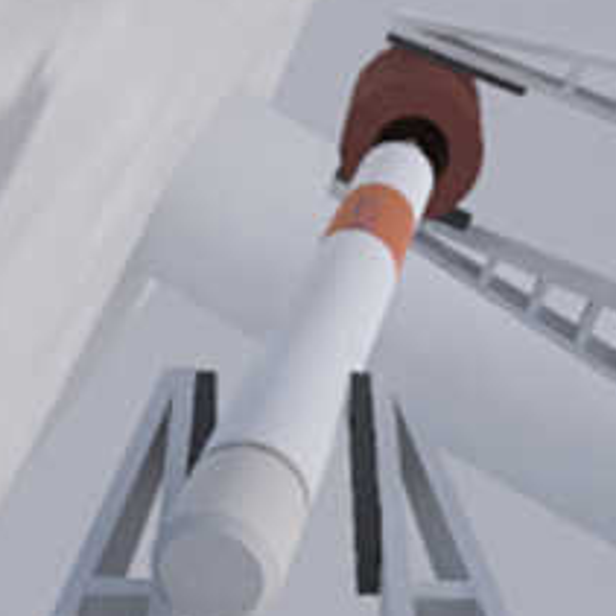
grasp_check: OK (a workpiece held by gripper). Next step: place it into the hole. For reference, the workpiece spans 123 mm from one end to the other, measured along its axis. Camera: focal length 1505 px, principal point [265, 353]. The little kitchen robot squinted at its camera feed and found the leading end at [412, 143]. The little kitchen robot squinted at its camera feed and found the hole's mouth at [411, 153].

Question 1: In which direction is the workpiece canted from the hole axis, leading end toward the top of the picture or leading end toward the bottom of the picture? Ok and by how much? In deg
0°
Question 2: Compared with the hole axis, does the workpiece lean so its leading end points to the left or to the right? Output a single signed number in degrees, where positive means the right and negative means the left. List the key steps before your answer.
Leading end at [412, 143]
50 mm back along its center line: [361, 252]
If it were straight, that would be at [402, 256]
The difference has a component of 41.6 px to the left
At about 8.67 px/mm, that's 41.6 / 8.67 = 4.8 mm
Its back end leans asin(4.8 / 50) = 6° that way, so its leading end points to the right
Answer: +6
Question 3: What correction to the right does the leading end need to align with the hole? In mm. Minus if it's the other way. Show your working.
Leading end at [412, 143], hole at [411, 153]
Gap along the axis ≈ 8.2 mm
Pushed straight in, it lands at [413, 128]
Its miss has a component of 1.0 px to the right
Scale that way ≈ 6.64 px/mm
Offset = 1.0 / 6.64 = 0.2 mm
Answer: -0.2
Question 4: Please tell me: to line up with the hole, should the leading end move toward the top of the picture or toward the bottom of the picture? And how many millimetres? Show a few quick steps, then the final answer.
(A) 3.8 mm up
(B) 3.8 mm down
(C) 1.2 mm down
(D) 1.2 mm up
Leading end at [412, 143], hole at [411, 153]
Gap along the axis ≈ 8.2 mm
Pushed straight in, it lands at [413, 128]
Its miss has a component of 24.5 px toward the top of the picture
Scale that way ≈ 6.45 px/mm
Offset = 24.5 / 6.45 = 3.8 mm
Answer: B
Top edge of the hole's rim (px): [412, 114]
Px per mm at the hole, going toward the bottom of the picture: 6.4
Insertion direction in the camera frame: [0.11, -0.39, 0.91]
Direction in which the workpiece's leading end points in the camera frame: [0.20, -0.38, 0.90]
